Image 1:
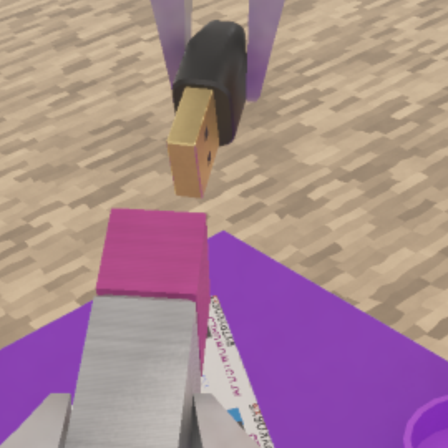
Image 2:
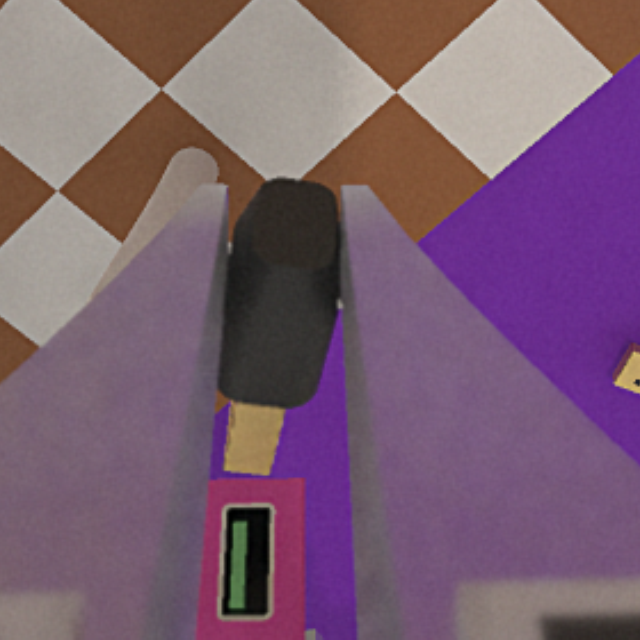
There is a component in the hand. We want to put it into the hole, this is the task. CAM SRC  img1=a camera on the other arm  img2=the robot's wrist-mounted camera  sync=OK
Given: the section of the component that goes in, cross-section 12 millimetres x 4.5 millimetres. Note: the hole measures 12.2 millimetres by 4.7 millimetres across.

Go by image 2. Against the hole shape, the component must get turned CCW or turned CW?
CCW

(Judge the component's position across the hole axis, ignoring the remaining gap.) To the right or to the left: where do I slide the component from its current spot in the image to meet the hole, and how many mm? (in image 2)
To the left, 0.8 mm

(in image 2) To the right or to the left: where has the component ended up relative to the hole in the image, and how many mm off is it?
To the right, 0.8 mm

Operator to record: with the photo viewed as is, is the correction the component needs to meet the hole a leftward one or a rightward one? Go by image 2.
Leftward

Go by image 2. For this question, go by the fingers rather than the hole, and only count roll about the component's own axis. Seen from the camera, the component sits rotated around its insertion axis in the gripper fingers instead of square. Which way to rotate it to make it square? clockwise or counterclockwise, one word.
counterclockwise

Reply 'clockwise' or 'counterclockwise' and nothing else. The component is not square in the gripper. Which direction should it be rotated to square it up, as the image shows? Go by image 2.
counterclockwise

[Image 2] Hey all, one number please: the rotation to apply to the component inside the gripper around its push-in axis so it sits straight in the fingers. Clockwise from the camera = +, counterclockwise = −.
-3°

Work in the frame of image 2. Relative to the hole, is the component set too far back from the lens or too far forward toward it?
Too far back from the lens, 4.2 mm.

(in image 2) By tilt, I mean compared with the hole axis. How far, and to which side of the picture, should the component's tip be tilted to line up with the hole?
8° to the right

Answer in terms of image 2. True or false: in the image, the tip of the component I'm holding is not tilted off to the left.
False
